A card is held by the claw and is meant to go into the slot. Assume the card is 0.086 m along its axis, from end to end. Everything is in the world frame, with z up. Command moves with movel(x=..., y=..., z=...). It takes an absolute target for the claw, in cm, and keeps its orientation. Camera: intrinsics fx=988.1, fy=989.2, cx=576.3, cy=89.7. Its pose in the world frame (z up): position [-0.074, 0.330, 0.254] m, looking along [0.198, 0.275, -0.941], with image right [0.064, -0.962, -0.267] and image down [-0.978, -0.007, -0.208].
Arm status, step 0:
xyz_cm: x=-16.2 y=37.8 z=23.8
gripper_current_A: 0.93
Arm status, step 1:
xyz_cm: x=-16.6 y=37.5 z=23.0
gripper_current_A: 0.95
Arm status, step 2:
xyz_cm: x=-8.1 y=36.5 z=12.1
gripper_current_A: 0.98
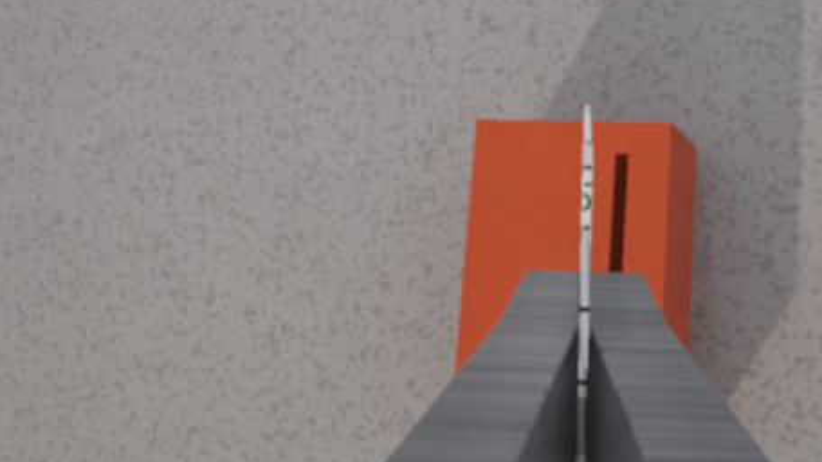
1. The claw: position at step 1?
x=-16.6 y=37.5 z=23.0
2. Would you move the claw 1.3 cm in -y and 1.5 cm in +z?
movel(x=-8.1, y=35.2, z=13.6)
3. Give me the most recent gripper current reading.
0.98 A
